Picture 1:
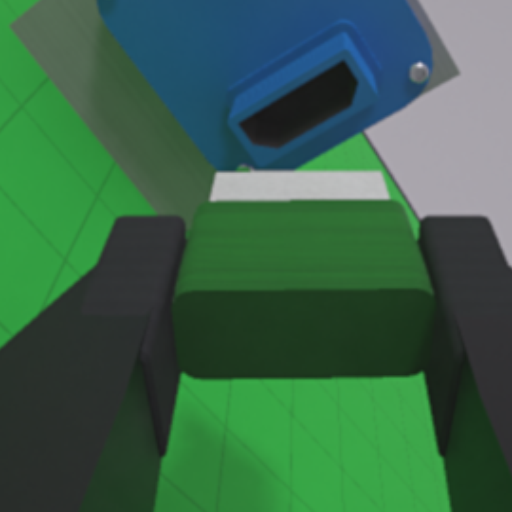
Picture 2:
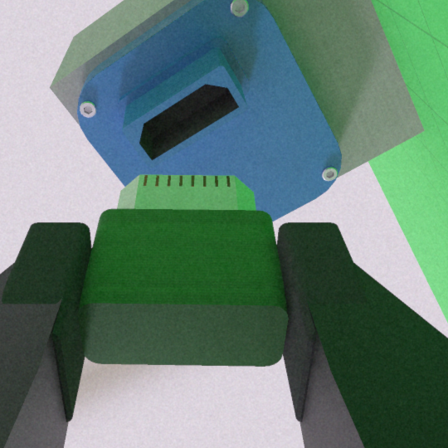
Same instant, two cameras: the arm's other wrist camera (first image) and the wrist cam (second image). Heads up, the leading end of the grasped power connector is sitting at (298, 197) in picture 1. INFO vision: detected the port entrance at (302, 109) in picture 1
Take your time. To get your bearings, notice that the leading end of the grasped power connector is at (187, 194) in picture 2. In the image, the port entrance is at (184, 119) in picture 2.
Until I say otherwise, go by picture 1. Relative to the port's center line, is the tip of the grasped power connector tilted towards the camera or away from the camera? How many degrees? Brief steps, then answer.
If it were straight, the grasped power connector would be seen about 26° from end-on
It's seen about 24° from end-on
Its tail end leans 26 - 24 = 2° towards the camera, so its tip points away from the camera
Final answer: Away, 2°

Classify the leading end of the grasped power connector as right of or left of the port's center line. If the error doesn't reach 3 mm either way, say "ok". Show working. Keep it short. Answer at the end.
Tip at (298, 197), port at (302, 109)
Gap along the axis ≈ 35.9 mm
Pushed straight in, it lands at (304, 113)
Its miss has a component of 2.5 px right
Scale that way ≈ 5.38 px/mm
Offset = 2.5 / 5.38 = 0.5 mm
Final answer: ok

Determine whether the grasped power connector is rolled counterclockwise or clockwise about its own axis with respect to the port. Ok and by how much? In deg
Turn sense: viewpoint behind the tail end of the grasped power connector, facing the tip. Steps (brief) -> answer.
Across its tip, its midline runs from (217, 198) to (379, 196)
Matched to the port, that would run from (232, 236) to (368, 156)
So it's rolled about 33° clockwise
Final answer: Clockwise, 33°

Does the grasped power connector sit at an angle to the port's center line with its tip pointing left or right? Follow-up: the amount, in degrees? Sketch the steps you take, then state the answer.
Tip at (298, 197)
30 mm back along its center line: (303, 311)
If it were straight, that would be at (290, 320)
The difference has a component of 11.8 px right
At about 9.42 px/mm, that's 11.8 / 9.42 = 1.3 mm
Its tail end leans asin(1.3 / 30) = 2° that way, so its tip points left
Final answer: Left, 2°
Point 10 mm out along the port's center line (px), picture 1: (300, 128)
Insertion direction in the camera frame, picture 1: [0.02, -0.54, 0.84]
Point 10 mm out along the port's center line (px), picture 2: (185, 137)
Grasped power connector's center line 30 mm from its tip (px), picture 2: (183, 311)
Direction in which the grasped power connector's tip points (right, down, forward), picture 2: [0.02, -0.63, 0.78]
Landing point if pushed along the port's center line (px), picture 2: (182, 116)

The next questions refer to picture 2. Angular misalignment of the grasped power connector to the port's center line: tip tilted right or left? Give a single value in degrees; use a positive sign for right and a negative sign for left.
3

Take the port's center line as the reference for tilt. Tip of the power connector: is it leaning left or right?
Right.
